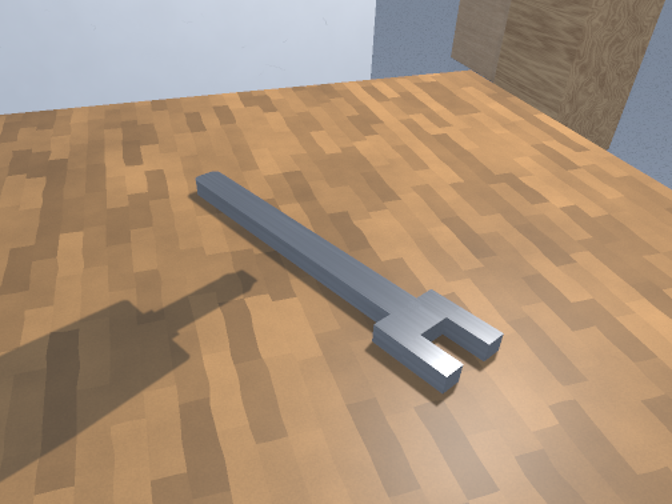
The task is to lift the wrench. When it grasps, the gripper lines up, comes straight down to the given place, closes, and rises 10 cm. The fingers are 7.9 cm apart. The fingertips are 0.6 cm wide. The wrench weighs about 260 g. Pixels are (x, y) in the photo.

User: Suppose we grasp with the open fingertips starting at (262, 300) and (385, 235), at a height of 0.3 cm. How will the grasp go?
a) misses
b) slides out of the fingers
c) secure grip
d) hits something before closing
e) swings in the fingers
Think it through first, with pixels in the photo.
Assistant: Way in: clear.
The fingers overlap it by 0.6 cm from their tips.
Width at the pads: 1.5 cm
Once gripped, the pads press on it head-on.
Weight: about 260 g
Center of mass: (323, 261), 0.3 cm horizontally from the middle of where it's gripped
The pads can hold that.
Answer: c
